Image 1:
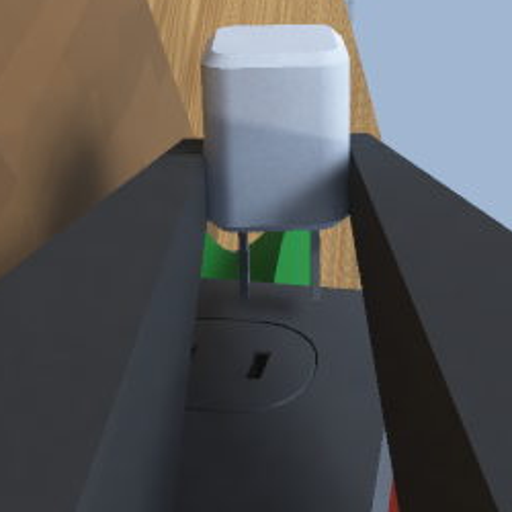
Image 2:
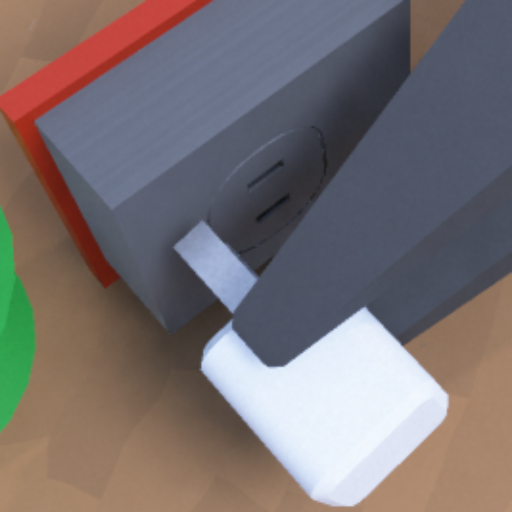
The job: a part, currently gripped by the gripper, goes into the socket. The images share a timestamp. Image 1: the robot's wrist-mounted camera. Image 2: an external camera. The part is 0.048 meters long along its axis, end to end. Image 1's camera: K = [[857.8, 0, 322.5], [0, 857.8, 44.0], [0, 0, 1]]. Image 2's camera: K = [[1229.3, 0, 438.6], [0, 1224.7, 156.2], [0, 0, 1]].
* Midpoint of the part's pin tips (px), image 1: (280,296)
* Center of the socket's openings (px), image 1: (219,360)
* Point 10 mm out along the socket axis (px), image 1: (217,305)
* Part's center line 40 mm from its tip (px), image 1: (275,83)
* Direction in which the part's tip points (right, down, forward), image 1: [0.01, 0.97, 0.23]
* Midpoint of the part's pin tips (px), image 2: (200,244)
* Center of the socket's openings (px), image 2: (269,192)
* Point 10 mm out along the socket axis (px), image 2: (305,230)
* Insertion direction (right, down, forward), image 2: [-0.68, -0.65, 0.35]
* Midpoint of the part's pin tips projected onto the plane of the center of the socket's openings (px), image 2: (189,231)
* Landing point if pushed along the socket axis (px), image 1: (280,312)

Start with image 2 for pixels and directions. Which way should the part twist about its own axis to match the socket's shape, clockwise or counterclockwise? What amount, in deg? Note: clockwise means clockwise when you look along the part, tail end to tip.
Clockwise, 13°

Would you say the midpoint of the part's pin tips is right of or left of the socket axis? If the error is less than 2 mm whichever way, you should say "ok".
Left

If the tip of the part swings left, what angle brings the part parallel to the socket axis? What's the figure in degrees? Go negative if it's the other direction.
0

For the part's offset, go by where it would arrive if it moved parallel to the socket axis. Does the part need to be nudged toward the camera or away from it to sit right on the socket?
Away from it

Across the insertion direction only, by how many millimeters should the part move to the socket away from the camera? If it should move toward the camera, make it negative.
+10.0 mm
